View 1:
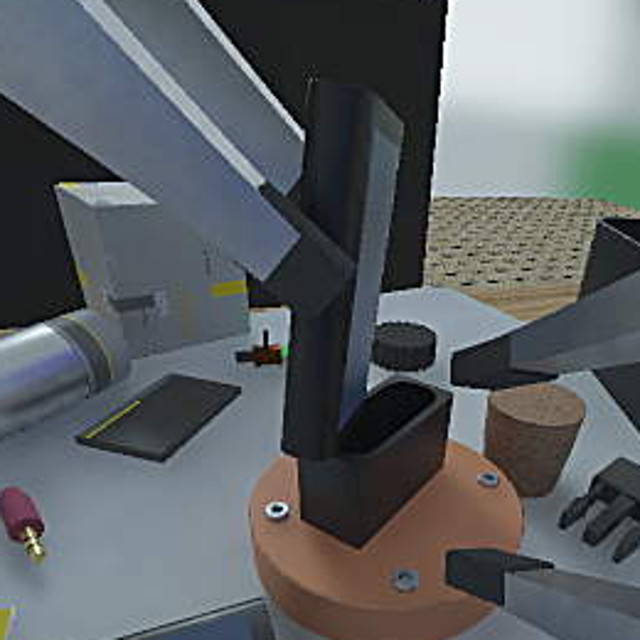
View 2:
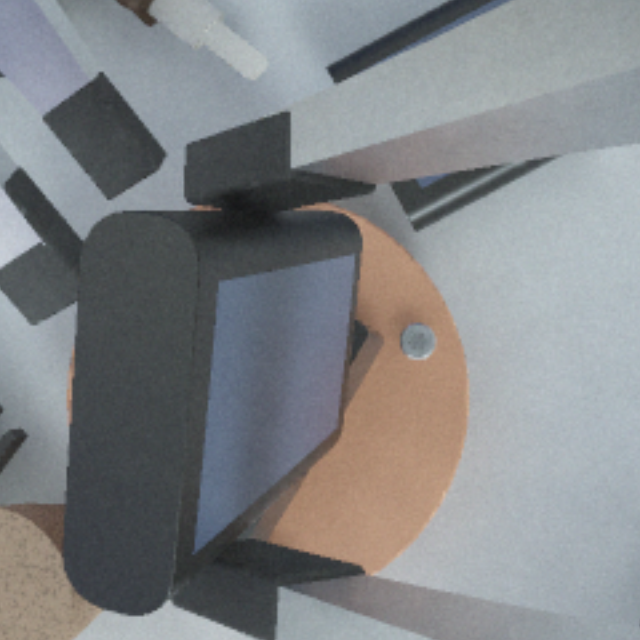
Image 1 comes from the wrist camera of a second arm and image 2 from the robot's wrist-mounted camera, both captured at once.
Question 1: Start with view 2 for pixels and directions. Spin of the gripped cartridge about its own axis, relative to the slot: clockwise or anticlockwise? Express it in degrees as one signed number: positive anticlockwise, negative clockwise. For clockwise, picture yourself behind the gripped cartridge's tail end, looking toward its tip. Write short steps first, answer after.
Across its tip, its midline runs from [303, 451] to [328, 210]
Matched to the slot, that would run from [262, 435] to [372, 224]
So it's rolled about 22° anticlockwise
So: 22

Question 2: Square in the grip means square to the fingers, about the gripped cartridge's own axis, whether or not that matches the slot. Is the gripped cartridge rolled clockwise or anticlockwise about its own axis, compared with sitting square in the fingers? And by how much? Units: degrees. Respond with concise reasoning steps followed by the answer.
Across its tip, its midline runs from [303, 451] to [328, 210]
Square in the fingers, that would run from [318, 453] to [313, 210]
So it's rolled about 7° clockwise
So: 7 deg clockwise

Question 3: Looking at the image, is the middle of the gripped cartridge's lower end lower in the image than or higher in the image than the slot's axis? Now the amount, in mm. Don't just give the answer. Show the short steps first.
Tip at [316, 333], slot at [242, 424]
Gap along the axis ≈ 3.7 mm
Pushed straight in, it lands at [320, 334]
Its miss has a component of 89.3 px toward the top of the picture
Scale that way ≈ 6.09 px/mm
Offset = 89.3 / 6.09 = 14.7 mm
So: 14.7 mm higher

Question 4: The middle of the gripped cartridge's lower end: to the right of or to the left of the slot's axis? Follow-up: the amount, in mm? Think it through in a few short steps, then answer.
Tip at [316, 333], slot at [242, 424]
Gap along the axis ≈ 3.7 mm
Pushed straight in, it lands at [320, 334]
Its miss has a component of 78.4 px to the right
Scale that way ≈ 5.93 px/mm
Offset = 78.4 / 5.93 = 13.2 mm
So: 13.2 mm right

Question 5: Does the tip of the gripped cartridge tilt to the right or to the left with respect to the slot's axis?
right

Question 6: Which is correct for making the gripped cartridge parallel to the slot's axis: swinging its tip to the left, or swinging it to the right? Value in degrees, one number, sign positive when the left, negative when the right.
5

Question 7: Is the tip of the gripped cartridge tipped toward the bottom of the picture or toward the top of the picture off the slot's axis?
up

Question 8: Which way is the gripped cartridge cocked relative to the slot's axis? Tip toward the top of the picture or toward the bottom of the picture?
up

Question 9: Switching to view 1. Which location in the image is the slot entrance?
[381, 413]

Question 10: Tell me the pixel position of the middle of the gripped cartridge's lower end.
[326, 427]

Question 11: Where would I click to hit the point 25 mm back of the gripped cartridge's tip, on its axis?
[337, 328]

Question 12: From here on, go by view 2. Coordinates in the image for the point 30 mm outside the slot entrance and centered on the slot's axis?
[189, 433]

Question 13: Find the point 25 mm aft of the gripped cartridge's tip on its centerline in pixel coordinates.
[270, 355]

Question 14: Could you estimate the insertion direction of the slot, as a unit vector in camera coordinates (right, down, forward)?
[0.37, 0.05, 0.93]

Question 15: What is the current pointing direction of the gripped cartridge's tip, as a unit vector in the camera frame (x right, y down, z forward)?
[0.44, -0.12, 0.89]

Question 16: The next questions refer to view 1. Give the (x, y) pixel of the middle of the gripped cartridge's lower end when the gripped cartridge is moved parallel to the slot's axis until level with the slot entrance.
[326, 439]

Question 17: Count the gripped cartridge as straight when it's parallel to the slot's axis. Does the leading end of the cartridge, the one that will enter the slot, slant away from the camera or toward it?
toward

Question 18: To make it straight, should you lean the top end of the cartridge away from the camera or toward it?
toward

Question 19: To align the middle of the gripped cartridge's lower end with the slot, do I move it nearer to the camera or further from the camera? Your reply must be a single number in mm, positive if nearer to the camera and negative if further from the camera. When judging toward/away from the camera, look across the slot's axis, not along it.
-13.5
